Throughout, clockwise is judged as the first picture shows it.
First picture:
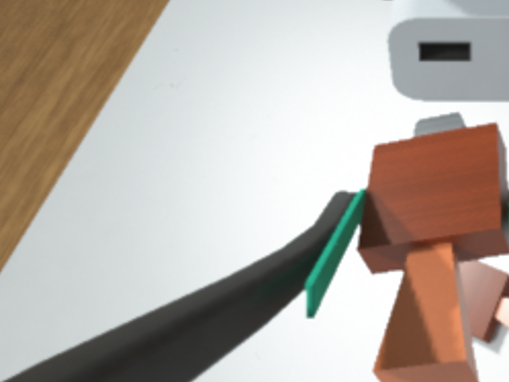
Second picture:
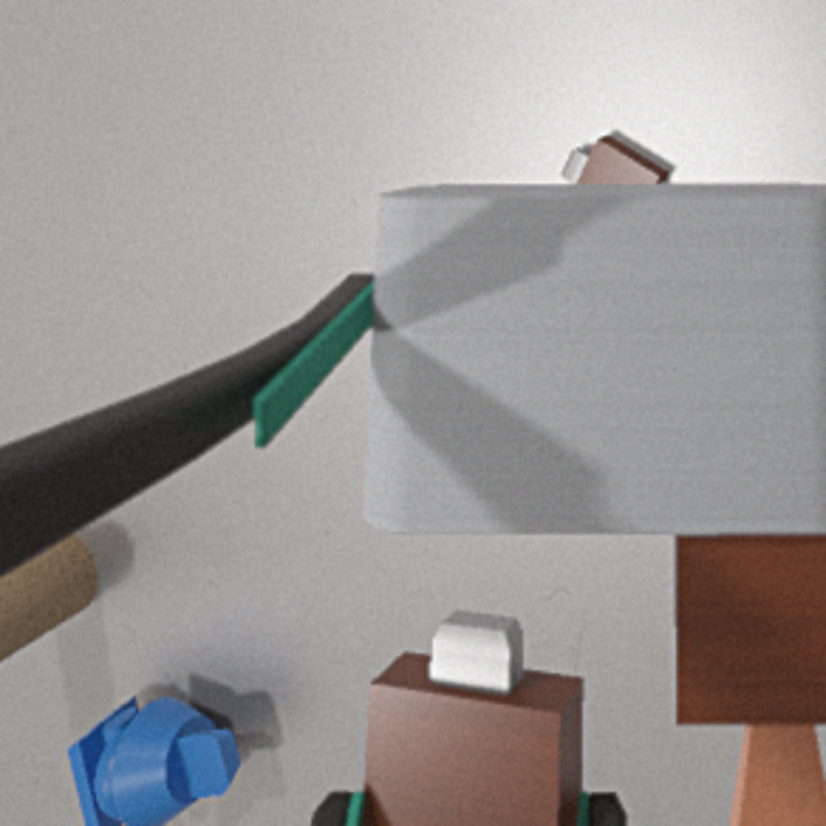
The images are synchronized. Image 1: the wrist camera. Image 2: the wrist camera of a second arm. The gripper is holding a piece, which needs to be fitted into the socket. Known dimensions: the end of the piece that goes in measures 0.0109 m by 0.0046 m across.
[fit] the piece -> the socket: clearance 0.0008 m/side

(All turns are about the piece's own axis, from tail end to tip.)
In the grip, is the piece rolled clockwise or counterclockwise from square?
counterclockwise
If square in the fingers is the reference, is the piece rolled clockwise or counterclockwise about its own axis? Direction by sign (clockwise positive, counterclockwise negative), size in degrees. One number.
-15
